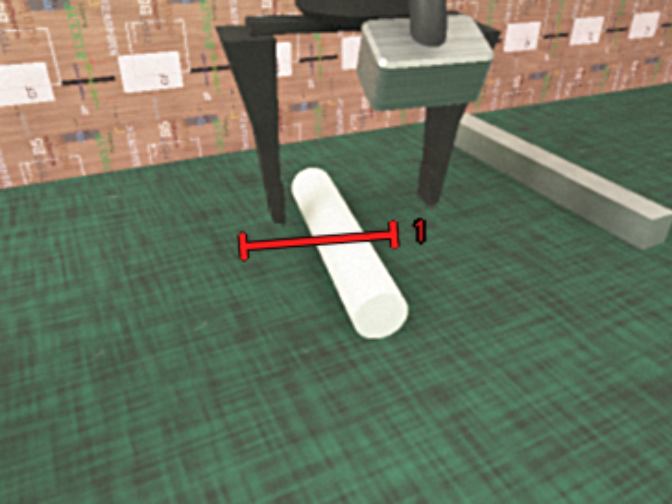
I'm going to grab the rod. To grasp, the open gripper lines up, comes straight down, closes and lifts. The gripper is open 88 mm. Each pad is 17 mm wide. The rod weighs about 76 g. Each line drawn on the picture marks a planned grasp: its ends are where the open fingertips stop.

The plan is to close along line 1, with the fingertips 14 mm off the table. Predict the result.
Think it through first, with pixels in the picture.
Open fingertips: (243, 246) and (393, 234)
Way in: clear.
The fingers overlap it by 13 mm from their tips.
Width at the pads: 26 mm
Once gripped, the pads press on it about 5° from head-on.
Weight: about 76 g
Center of mass: (340, 239), 0 mm horizontally from the middle of where it's gripped
The pads can hold that.
Answer: It's held firmly, and lifts cleanly.
